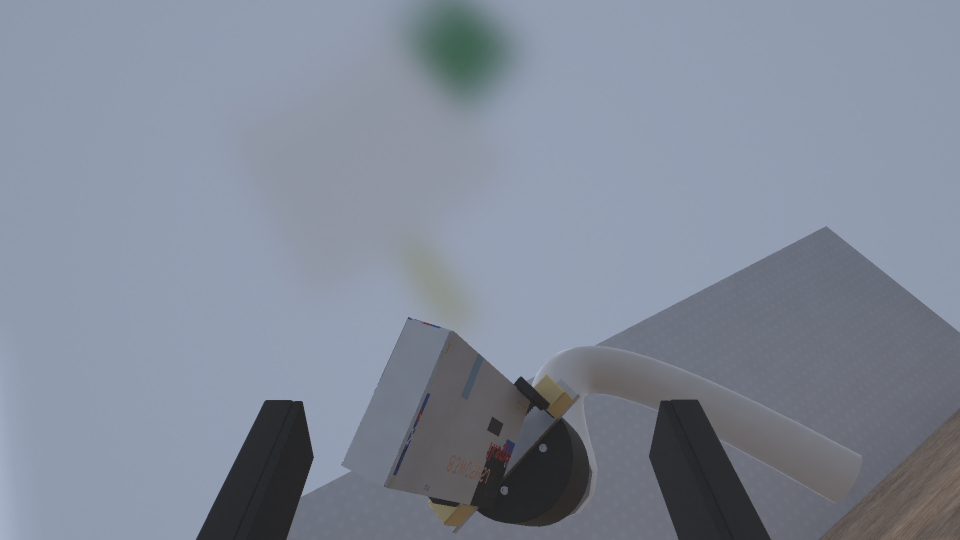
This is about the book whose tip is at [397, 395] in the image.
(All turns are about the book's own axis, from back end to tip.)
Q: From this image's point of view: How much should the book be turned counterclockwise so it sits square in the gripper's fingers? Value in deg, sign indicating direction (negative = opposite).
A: -24.1
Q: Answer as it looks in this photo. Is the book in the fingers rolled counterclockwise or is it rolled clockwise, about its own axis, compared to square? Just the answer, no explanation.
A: counterclockwise
